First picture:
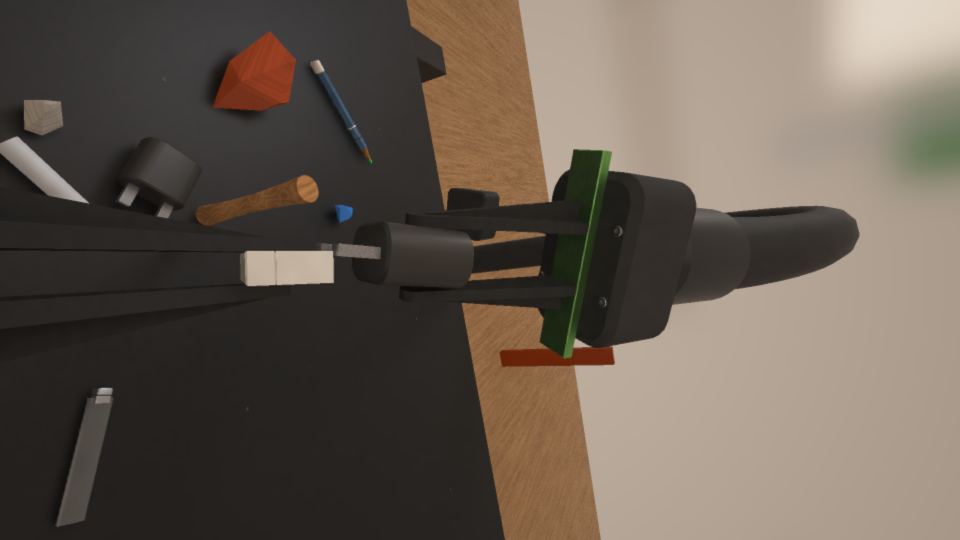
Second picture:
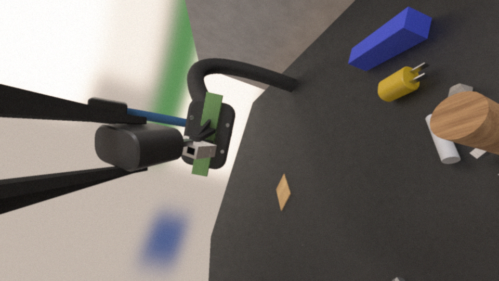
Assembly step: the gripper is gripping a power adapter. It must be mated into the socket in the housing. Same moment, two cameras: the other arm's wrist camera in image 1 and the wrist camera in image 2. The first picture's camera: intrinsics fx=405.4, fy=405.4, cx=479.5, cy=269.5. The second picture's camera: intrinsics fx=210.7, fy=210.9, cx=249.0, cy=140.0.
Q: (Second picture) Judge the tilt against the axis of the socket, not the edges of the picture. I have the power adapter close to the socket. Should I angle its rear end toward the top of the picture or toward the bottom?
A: Top
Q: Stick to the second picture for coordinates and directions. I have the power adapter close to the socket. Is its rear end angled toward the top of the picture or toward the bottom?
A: Bottom
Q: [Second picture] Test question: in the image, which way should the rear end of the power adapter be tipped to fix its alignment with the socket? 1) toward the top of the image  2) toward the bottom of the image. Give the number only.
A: 1
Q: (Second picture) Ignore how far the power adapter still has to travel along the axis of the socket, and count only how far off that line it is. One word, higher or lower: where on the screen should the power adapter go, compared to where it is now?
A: lower
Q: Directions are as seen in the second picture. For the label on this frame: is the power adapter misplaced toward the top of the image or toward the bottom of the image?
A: Top
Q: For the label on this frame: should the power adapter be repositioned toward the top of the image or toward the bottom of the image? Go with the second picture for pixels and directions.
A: Bottom
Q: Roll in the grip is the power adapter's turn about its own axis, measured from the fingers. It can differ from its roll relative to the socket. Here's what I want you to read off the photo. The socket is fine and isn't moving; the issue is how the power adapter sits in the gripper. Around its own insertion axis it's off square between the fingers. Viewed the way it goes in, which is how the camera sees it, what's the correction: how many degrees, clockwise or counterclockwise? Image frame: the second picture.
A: 12 degrees counterclockwise
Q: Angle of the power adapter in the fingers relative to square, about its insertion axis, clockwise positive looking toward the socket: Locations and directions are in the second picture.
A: +12°
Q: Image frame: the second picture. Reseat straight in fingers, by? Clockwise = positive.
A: -12°
